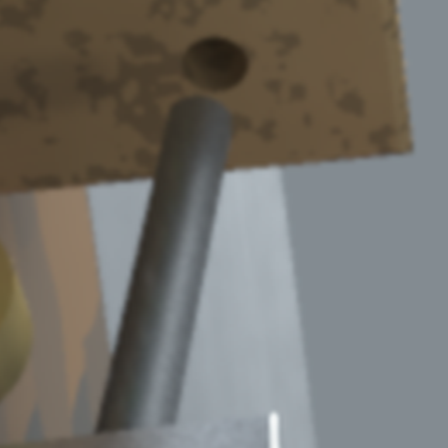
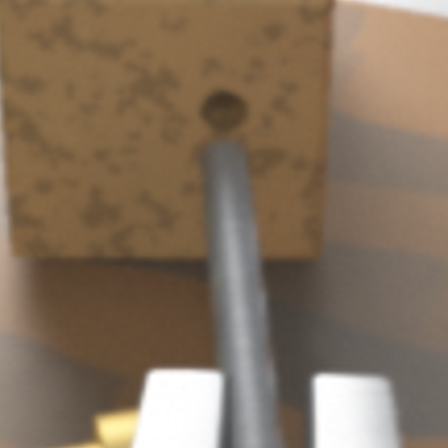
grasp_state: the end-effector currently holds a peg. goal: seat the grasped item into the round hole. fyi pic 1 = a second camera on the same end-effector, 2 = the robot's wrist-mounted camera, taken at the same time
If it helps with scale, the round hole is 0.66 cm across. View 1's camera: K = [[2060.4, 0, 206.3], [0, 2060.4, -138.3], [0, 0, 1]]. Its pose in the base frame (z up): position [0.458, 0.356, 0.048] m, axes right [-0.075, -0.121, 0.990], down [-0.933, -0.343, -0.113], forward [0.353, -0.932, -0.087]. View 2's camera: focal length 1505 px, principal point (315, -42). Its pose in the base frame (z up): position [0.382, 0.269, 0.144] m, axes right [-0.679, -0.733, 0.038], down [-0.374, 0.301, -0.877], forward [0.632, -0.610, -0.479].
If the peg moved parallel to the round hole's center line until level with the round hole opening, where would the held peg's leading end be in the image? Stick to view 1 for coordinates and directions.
(202, 66)

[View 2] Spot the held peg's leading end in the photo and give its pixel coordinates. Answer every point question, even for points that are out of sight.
(223, 159)

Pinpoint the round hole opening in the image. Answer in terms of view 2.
(224, 111)

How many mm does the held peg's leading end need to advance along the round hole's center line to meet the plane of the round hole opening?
9.0 mm

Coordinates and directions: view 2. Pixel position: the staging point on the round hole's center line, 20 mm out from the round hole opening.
(222, 204)

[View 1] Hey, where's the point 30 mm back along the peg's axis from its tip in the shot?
(148, 364)

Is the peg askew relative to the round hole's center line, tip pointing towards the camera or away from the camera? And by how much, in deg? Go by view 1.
towards, 6°

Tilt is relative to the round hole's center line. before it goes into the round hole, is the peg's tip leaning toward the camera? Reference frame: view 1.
yes

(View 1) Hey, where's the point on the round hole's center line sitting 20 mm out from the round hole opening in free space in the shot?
(210, 191)

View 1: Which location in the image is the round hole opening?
(214, 64)

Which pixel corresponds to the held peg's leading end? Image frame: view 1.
(200, 120)

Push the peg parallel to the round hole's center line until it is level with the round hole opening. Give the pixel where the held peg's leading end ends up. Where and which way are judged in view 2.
(224, 119)

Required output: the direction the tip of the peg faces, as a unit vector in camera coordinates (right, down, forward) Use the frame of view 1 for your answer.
[0.14, -0.57, 0.81]

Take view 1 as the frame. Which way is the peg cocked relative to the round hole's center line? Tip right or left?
right

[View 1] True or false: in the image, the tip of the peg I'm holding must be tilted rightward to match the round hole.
False
